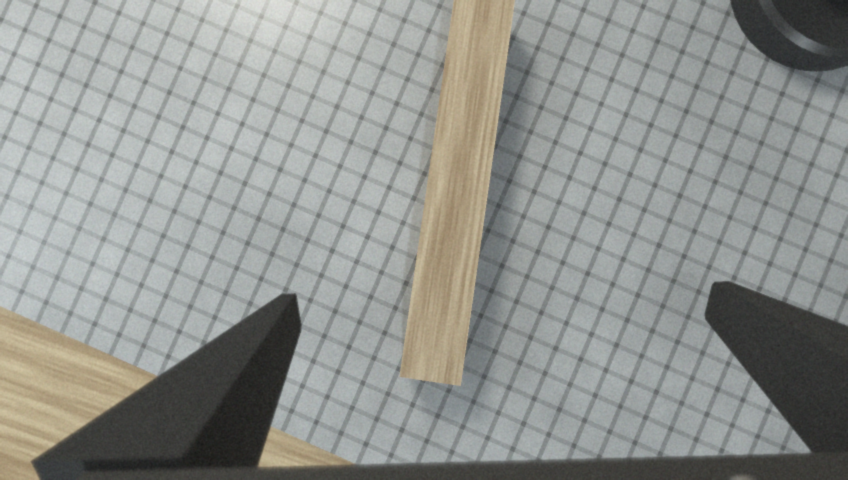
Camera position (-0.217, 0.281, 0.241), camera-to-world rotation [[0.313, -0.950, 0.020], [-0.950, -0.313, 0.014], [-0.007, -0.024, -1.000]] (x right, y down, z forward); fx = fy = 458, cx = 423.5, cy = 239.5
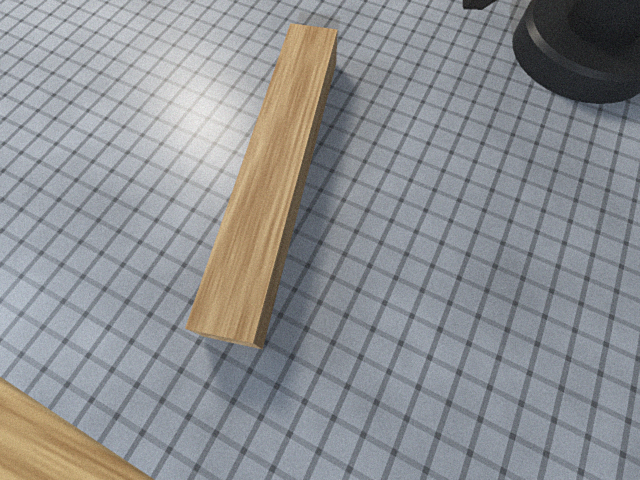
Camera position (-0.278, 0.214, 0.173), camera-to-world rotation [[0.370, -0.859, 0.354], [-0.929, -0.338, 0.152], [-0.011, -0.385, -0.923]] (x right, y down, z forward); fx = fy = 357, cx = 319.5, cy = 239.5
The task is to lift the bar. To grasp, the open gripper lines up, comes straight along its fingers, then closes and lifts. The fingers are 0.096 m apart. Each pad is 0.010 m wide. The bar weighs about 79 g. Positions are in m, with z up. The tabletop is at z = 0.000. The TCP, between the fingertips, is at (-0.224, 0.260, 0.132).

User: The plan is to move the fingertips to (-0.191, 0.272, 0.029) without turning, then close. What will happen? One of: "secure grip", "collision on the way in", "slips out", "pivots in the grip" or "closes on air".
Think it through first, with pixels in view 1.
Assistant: Open fingertips: (360, 204) and (567, 198)
Their height above the table: 0.029 m
Way in: clear.
Between the pads: nothing. They close 0.003 m short of it.
Answer: closes on air
